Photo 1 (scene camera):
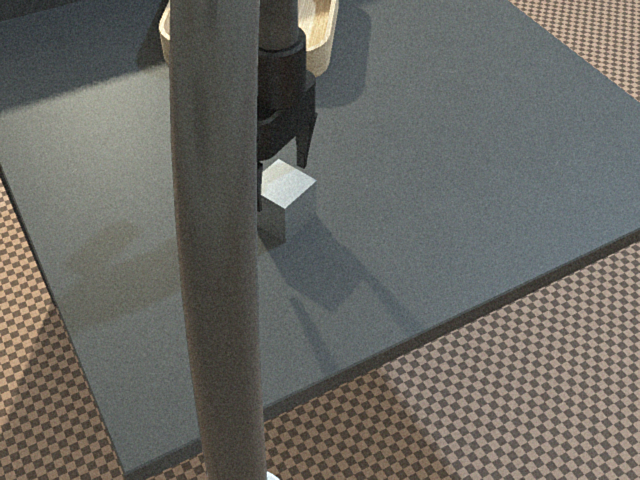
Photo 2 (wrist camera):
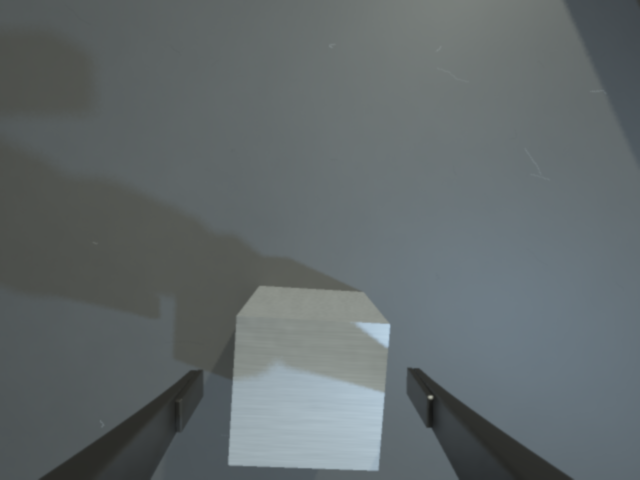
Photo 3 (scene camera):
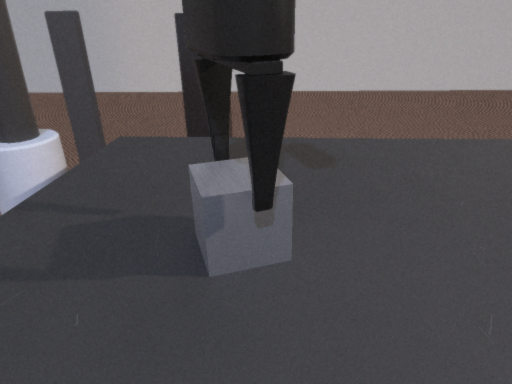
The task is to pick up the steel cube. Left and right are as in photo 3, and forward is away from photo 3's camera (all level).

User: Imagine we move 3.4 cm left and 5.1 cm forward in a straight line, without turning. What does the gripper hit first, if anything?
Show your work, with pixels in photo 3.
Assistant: Path of the gripper's tip: [239, 182] to [199, 157]
Height above the table: 5.0 cm to 5.0 cm
After 1.2 cm, a finger hits the steel cube at [257, 188].
Answer: The steel cube
